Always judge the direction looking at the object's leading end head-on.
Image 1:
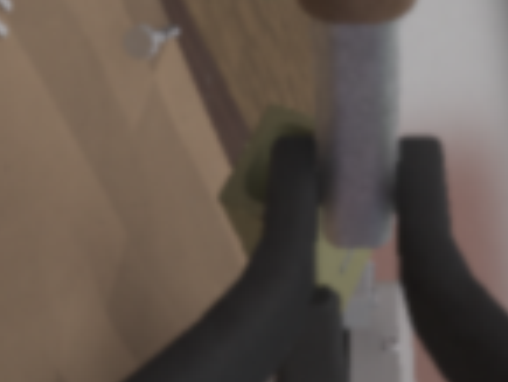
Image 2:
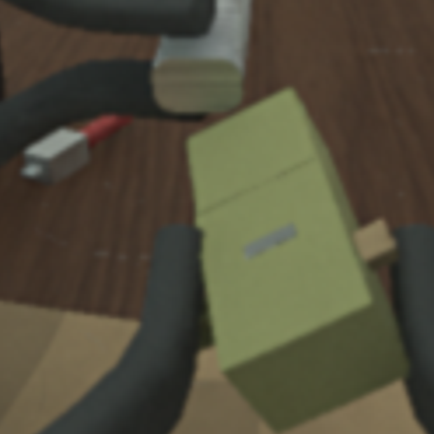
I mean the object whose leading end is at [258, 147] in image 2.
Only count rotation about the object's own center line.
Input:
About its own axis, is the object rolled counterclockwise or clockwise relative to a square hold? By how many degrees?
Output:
Clockwise, 25°

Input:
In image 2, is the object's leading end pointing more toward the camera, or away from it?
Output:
Away
